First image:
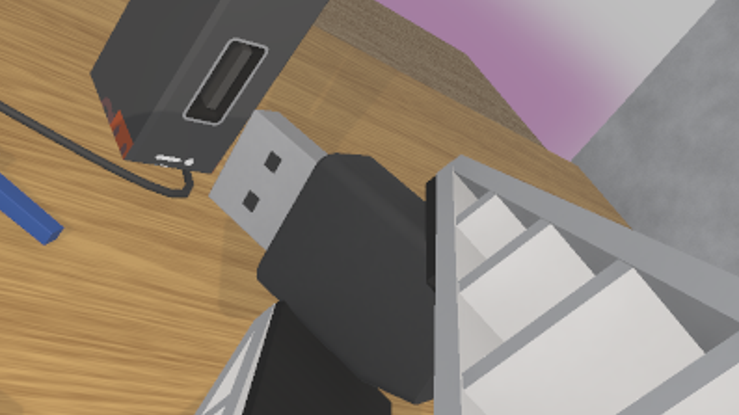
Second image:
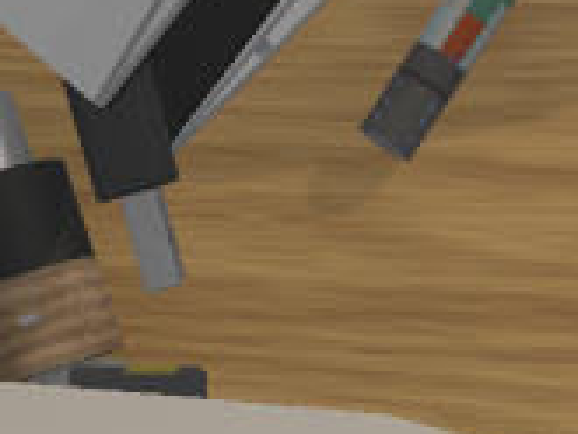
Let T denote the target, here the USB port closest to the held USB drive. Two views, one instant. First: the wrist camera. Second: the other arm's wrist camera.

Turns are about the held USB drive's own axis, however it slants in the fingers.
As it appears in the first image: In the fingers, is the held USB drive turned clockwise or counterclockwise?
Counterclockwise
